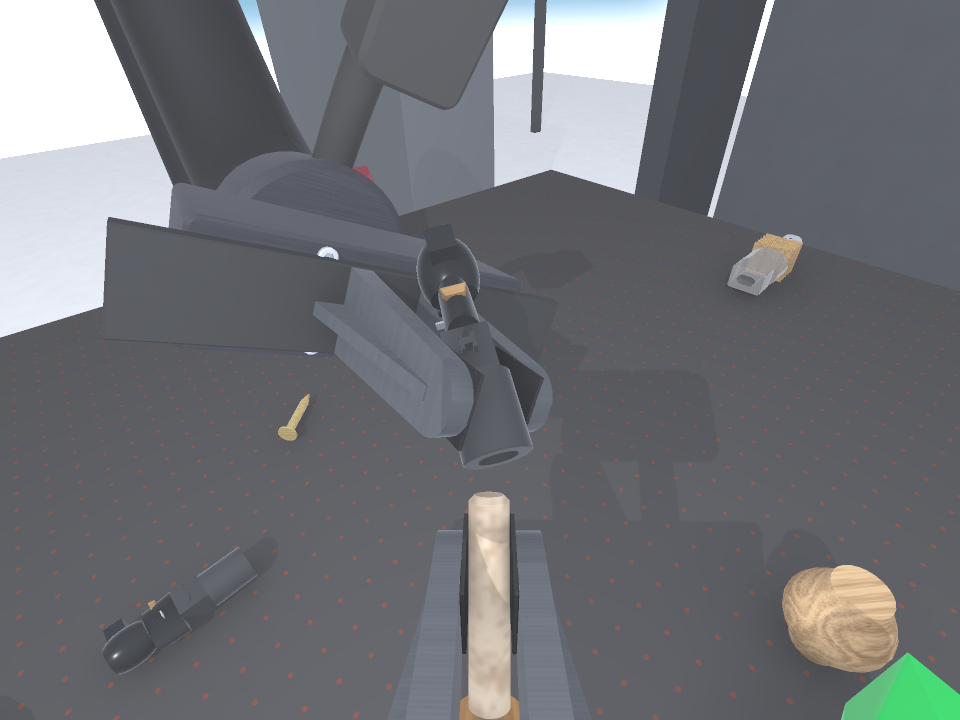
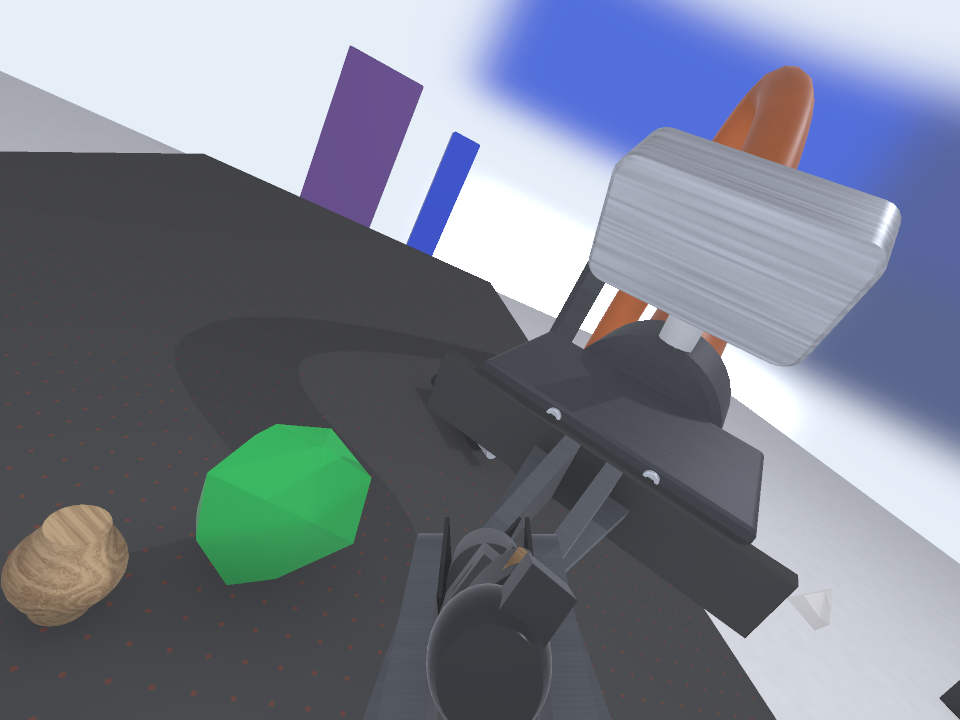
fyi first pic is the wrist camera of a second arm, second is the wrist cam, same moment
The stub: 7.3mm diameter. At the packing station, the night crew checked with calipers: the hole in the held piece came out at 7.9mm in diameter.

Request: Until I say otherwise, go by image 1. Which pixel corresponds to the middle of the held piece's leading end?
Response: (498, 458)
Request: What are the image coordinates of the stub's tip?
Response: (489, 494)
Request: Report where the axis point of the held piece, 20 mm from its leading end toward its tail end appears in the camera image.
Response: (471, 361)
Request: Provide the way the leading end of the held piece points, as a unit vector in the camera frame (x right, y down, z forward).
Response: [0.25, 0.88, -0.40]
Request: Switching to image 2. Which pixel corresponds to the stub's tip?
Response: (495, 573)
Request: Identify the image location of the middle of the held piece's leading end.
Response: (486, 563)
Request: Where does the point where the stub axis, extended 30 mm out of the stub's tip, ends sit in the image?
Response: (497, 534)
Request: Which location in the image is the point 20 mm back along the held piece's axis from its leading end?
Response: (487, 594)
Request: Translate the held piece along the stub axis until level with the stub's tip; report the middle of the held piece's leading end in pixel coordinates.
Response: (486, 570)
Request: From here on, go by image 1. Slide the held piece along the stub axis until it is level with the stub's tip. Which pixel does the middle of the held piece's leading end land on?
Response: (498, 493)
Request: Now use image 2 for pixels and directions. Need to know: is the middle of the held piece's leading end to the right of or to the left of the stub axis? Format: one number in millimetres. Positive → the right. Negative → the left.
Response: -2
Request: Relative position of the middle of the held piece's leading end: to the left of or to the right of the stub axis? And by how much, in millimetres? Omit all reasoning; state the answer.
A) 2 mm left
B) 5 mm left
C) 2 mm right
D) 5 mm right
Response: A
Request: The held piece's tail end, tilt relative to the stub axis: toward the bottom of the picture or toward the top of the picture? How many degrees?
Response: 24 degrees down
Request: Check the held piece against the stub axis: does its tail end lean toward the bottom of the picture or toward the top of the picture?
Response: Down
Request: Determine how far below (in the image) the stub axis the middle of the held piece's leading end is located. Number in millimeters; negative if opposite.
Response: -1
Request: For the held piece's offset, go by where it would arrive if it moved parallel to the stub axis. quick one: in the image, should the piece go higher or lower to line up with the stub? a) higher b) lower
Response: b
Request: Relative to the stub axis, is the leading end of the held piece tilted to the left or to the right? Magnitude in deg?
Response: 0 degrees
